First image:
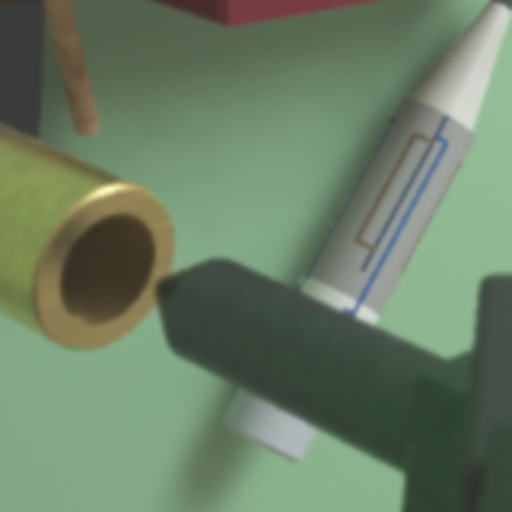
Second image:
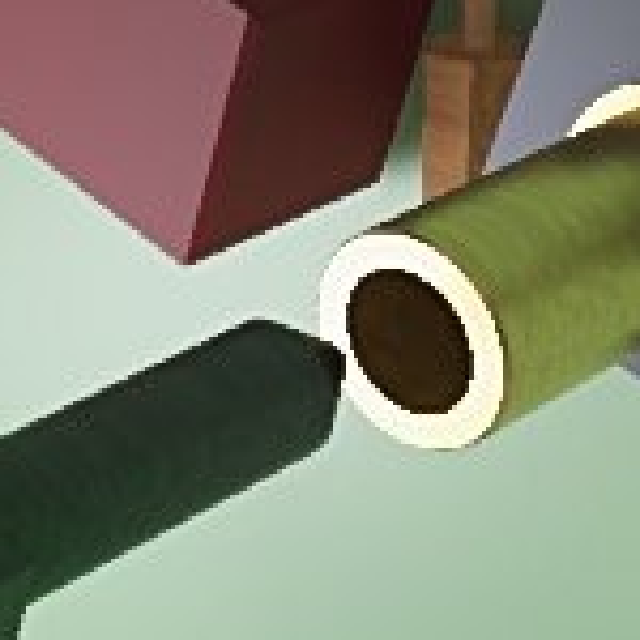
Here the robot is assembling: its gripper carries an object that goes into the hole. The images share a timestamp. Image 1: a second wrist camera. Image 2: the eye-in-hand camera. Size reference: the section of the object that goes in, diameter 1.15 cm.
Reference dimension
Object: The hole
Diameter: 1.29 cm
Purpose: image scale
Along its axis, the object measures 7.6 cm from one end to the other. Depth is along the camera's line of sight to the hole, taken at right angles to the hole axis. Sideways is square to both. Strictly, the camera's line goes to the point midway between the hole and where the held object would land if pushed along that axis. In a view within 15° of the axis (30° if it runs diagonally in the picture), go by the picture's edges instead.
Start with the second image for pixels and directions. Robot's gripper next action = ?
Move the object 0.001 m toward the bottom of the picture and 0.001 m to the near side. Then slide it straight in.
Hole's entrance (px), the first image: [108, 269]
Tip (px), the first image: [164, 287]
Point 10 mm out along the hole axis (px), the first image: [168, 298]
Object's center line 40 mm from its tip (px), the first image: [440, 423]
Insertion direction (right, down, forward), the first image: [-0.79, -0.24, 0.56]
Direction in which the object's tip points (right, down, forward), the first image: [-0.79, -0.24, 0.56]
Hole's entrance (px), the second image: [407, 341]
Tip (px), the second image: [334, 358]
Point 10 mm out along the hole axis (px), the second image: [327, 382]
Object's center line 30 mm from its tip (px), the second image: [65, 494]
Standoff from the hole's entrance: 0.007 m
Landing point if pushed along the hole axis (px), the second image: [392, 329]
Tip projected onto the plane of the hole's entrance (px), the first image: [120, 266]
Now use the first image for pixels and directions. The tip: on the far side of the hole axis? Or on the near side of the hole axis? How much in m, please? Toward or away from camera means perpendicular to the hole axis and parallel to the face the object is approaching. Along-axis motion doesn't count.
Far side, 0.001 m
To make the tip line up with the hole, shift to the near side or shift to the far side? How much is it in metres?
Near side, 0.001 m
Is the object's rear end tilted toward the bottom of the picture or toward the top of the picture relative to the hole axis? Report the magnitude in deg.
0 degrees
